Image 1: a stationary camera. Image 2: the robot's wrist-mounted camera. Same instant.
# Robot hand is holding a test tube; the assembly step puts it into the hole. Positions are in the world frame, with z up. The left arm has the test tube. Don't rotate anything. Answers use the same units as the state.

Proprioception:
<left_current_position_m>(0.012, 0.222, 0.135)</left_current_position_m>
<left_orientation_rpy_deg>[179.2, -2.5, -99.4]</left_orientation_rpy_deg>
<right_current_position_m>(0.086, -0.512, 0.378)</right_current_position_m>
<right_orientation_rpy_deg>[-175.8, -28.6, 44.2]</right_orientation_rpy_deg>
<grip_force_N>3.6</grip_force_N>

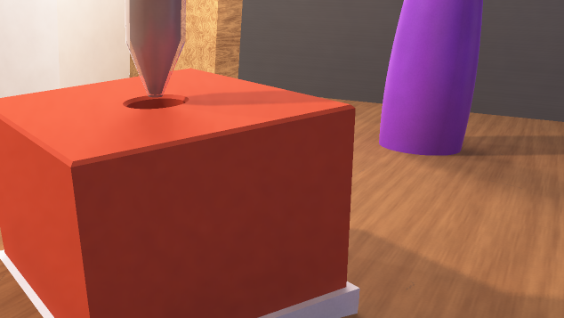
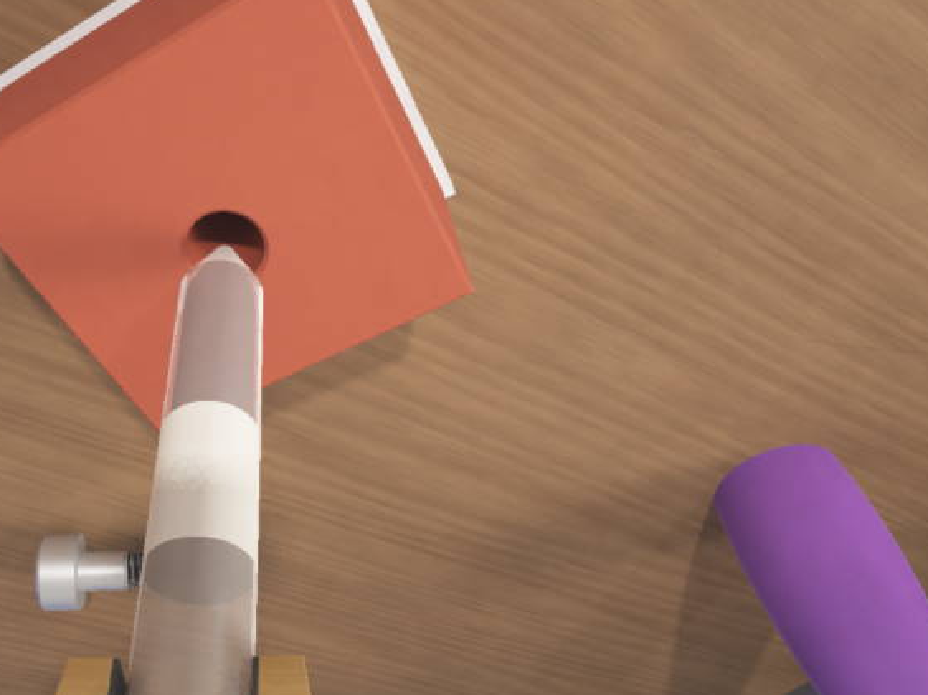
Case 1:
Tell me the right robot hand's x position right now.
0.086
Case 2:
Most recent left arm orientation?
[179.2, -2.5, -99.4]
